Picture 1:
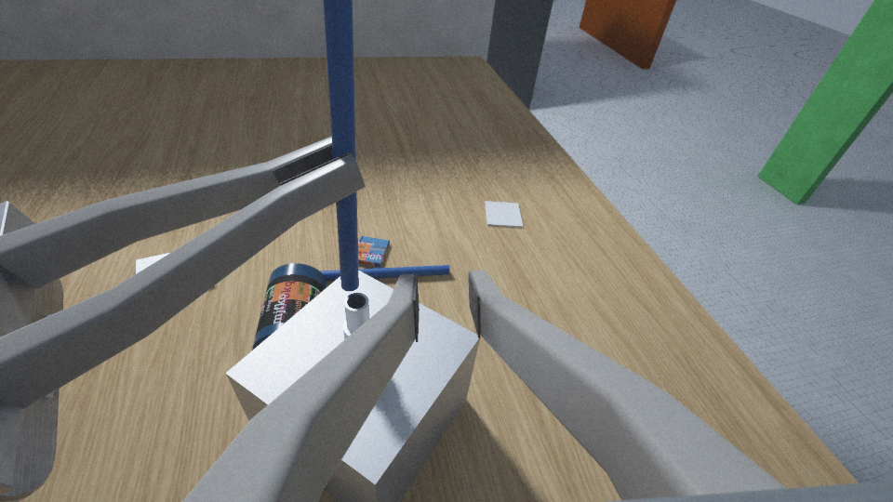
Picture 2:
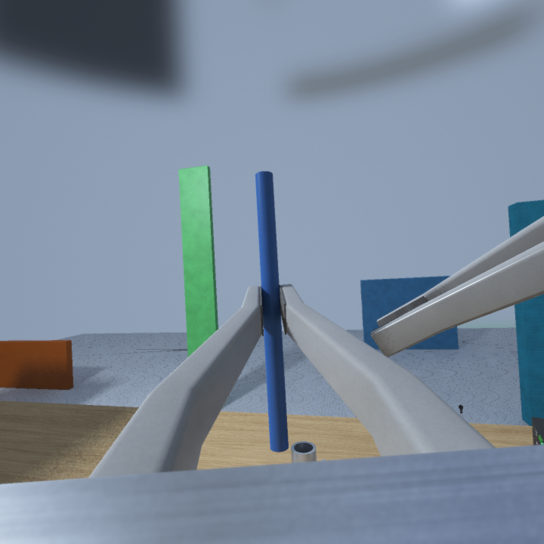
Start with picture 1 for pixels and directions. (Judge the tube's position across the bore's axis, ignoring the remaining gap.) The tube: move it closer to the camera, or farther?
Closer
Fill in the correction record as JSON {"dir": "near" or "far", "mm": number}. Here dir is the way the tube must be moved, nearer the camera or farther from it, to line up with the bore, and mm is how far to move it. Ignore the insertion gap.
{"dir": "near", "mm": 10.9}
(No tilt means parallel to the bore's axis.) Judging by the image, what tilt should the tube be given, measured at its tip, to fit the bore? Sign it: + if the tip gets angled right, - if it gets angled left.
2°
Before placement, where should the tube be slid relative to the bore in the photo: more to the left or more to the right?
It should be slid more to the right.
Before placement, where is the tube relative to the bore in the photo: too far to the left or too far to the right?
It's too far to the left.
